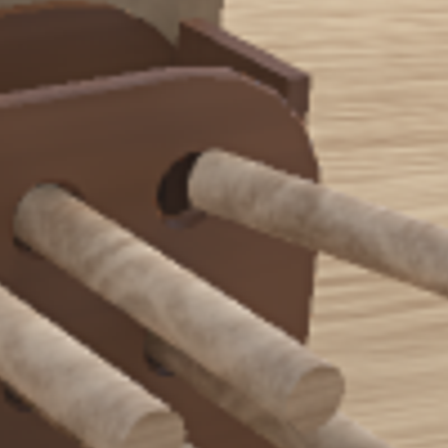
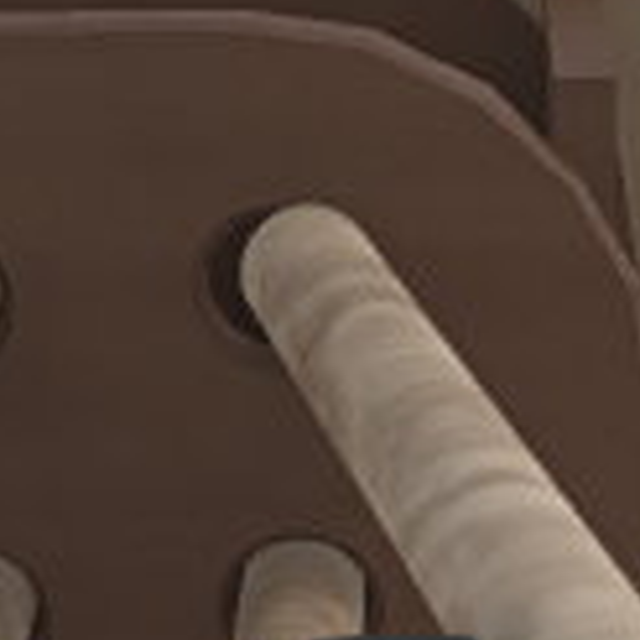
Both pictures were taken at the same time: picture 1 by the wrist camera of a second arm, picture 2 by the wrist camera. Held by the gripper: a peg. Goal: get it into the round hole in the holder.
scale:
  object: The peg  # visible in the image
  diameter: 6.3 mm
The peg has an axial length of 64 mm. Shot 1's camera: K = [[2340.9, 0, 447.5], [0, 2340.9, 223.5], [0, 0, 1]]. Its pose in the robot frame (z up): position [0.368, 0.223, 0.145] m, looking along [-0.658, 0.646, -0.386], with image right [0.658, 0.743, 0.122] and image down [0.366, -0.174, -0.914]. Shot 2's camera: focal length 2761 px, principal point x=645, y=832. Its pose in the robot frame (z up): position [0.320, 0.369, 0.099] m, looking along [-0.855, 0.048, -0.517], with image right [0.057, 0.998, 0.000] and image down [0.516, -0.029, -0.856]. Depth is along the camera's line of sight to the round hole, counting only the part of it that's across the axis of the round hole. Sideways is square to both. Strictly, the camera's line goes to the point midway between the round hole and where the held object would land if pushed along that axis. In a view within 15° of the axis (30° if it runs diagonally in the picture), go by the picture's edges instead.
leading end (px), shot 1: x=208, y=179
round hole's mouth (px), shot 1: x=189, y=190
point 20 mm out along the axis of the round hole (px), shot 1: x=310, y=264
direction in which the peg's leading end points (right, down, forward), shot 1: [-0.83, -0.28, 0.49]
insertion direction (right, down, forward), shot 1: [-0.66, -0.37, 0.66]
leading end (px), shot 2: x=307, y=270
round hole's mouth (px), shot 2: x=279, y=292
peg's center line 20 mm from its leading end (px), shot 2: x=403, y=413
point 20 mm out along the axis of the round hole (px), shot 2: x=252, y=458
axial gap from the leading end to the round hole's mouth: 0.9 mm
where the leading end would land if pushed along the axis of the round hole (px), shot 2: x=308, y=264
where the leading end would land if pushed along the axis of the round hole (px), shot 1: x=202, y=175
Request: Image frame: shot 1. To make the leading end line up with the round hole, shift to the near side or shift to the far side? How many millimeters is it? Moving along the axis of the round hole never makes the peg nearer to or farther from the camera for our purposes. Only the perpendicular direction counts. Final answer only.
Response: 0.4 mm to the near side
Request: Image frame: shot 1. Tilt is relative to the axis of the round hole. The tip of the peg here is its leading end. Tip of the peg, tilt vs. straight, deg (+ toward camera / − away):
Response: 11°
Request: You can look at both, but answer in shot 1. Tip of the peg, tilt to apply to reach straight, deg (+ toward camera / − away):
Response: -11°
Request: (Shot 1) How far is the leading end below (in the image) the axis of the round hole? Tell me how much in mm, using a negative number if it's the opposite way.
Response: -2.0
